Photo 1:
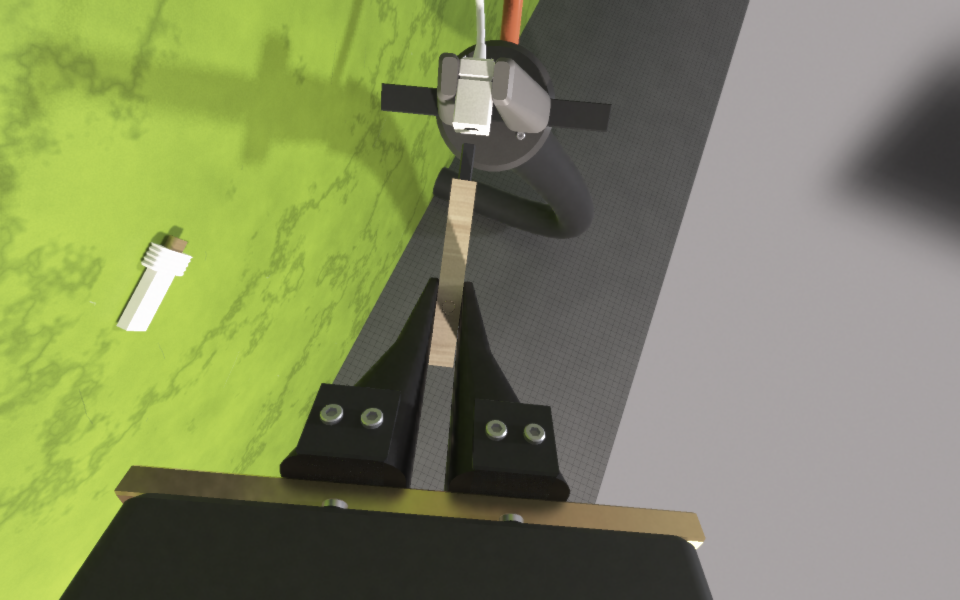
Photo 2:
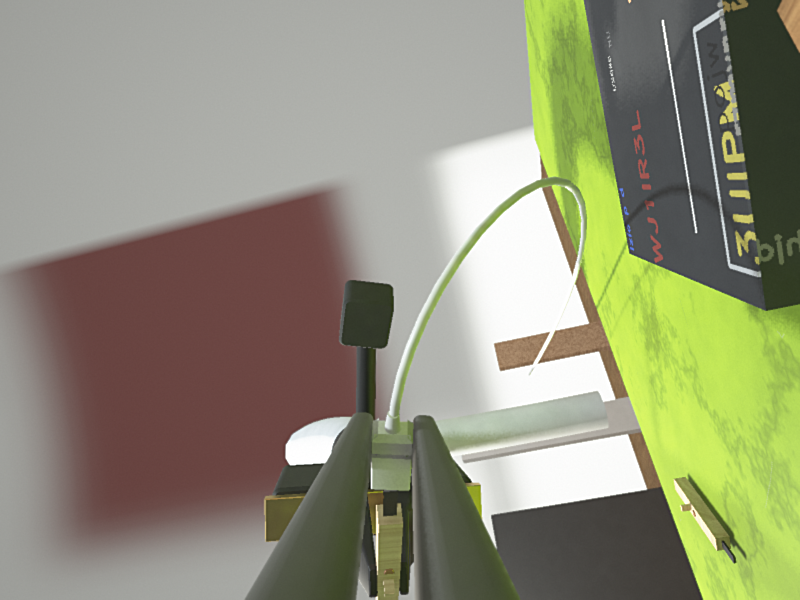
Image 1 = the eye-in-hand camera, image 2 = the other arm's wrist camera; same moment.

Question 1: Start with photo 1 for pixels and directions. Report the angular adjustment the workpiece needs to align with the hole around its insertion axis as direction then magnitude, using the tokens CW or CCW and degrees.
CCW 7
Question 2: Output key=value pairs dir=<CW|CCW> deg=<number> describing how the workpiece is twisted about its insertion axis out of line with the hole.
dir=CW deg=7
